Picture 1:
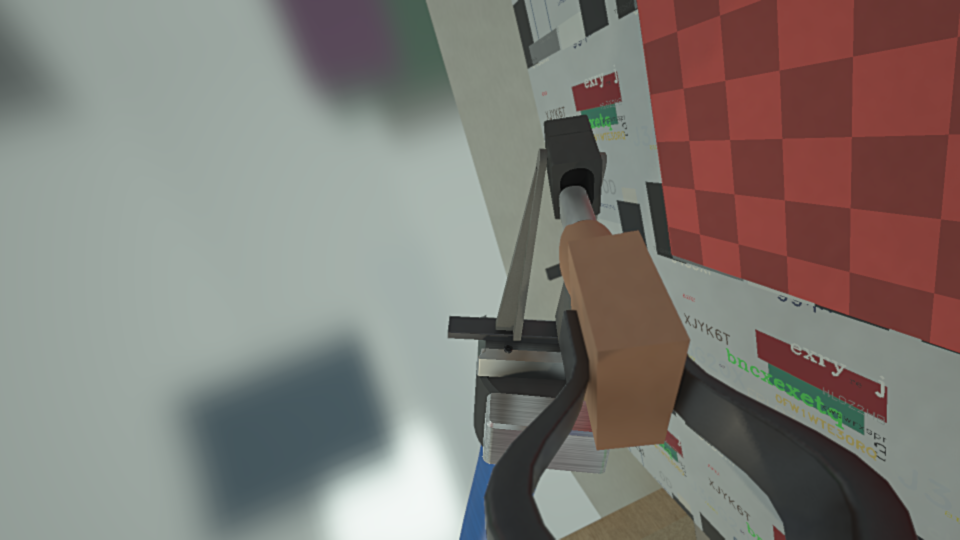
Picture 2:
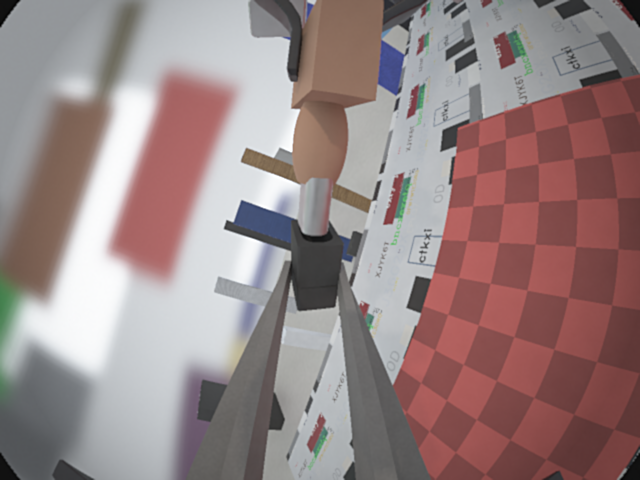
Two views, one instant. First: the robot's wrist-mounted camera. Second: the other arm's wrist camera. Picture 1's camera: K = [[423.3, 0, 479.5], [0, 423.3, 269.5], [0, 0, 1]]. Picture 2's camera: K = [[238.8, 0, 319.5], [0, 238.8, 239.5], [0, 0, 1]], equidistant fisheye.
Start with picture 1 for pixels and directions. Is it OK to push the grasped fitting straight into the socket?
No. Swing the grasped fitting's rear end 3° to the left and 3° away from the viewer, pivoting on its tip. Shift the grasped fitting 0.003 m to the right and 0.003 m toward the viewer. Then push it straight in.
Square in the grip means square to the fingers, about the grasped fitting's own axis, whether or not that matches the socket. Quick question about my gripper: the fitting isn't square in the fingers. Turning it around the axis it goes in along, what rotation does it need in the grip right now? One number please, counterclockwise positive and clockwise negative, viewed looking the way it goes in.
-9°
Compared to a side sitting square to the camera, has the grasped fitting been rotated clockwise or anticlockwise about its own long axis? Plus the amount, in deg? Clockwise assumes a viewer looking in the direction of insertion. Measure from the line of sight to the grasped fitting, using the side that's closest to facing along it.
clockwise, 12°
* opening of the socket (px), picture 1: (577, 191)
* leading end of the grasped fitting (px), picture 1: (572, 205)
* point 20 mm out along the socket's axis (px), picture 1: (585, 225)
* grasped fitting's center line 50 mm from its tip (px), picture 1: (603, 302)
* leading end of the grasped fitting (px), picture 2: (312, 227)
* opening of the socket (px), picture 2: (315, 231)
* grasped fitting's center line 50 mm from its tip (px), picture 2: (324, 98)
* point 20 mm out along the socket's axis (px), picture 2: (317, 185)
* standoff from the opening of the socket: 0.004 m
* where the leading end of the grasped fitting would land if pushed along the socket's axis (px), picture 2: (311, 235)
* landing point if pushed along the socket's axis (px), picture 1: (571, 199)
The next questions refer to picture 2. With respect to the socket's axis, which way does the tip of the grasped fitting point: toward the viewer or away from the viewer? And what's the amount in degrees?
toward, 3°
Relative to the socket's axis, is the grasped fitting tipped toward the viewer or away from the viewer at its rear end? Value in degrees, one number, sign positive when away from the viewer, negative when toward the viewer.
3
